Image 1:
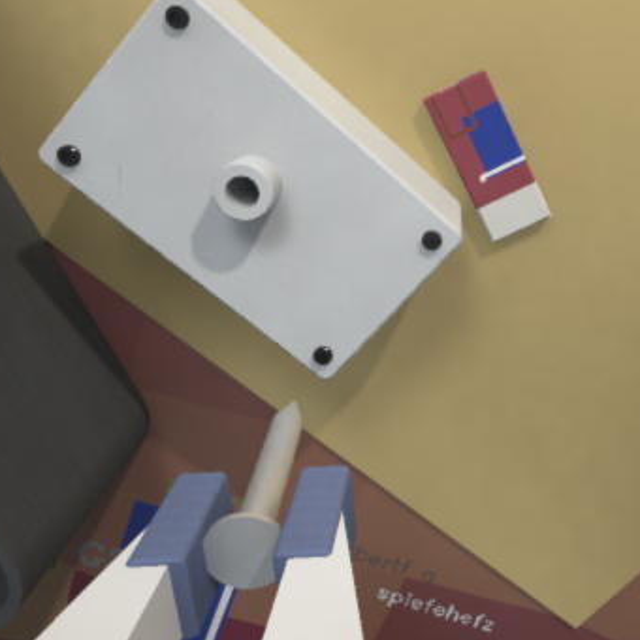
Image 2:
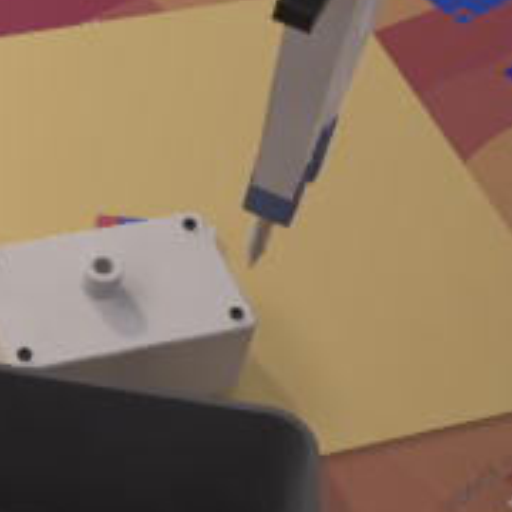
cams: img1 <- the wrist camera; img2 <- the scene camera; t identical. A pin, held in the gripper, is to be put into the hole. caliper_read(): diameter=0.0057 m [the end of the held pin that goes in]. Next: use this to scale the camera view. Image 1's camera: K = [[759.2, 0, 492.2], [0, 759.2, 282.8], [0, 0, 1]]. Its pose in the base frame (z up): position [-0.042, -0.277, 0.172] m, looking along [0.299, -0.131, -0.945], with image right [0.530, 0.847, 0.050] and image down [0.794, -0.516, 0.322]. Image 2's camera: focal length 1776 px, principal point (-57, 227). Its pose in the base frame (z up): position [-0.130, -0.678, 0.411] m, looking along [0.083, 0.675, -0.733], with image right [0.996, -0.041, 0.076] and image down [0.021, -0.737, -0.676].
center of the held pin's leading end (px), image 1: (294, 402)
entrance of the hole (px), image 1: (242, 192)
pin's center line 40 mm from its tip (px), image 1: (254, 525)
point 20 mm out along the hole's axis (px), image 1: (212, 216)
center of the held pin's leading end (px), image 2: (249, 268)
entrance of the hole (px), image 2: (103, 266)
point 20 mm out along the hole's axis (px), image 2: (113, 220)
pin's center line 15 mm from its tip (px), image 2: (260, 232)
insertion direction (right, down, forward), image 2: [-0.08, 0.68, 0.73]
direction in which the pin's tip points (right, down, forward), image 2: [-0.10, 0.70, 0.70]
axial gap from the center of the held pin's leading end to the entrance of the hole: 14.7 mm
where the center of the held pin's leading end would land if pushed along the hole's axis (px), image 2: (239, 301)
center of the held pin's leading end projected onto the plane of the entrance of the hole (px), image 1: (307, 371)

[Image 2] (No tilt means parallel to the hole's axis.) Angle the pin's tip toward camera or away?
away
